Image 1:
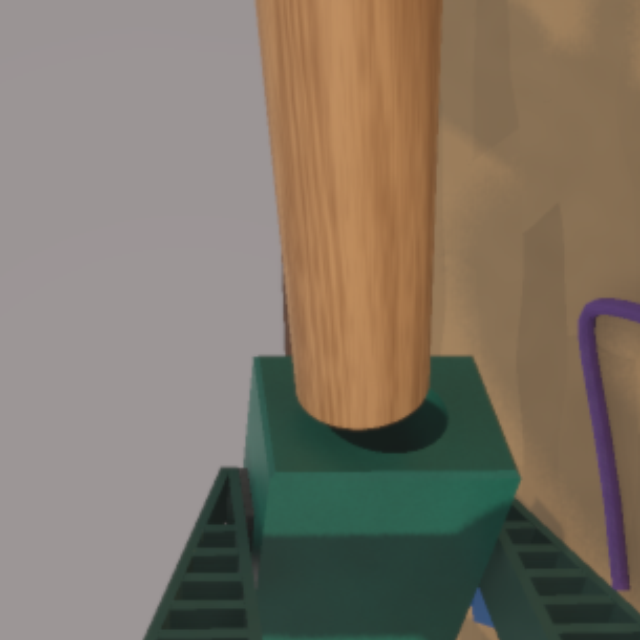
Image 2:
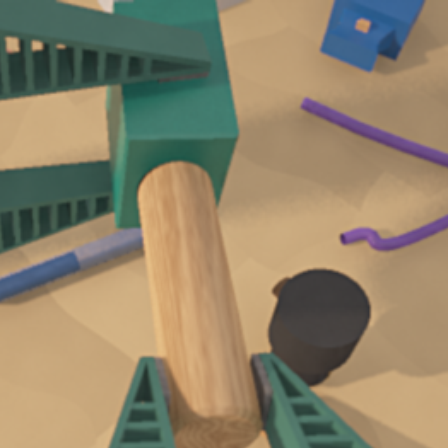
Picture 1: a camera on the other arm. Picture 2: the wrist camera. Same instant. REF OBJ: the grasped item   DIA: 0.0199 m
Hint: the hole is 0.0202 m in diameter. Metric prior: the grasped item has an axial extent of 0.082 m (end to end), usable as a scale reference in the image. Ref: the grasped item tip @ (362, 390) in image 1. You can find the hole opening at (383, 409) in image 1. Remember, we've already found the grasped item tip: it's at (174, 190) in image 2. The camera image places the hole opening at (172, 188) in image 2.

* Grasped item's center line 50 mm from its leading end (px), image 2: (197, 326)
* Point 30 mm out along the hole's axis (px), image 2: (183, 277)
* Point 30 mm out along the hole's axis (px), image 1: (423, 236)
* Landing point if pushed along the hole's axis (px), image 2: (172, 177)
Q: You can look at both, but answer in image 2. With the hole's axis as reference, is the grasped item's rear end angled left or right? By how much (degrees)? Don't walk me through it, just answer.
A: Right, 1°
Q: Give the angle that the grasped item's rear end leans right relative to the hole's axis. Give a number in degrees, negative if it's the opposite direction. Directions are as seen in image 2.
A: 1
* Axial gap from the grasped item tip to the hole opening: 4.3 mm
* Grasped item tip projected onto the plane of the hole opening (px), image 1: (357, 412)
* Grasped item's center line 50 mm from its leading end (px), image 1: (349, 54)
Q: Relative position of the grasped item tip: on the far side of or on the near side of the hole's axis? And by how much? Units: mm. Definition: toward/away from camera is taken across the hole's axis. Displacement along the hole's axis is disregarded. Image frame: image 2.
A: Near side, 4.2 mm
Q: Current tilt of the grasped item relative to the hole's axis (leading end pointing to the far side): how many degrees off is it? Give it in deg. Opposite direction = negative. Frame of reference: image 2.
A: 11
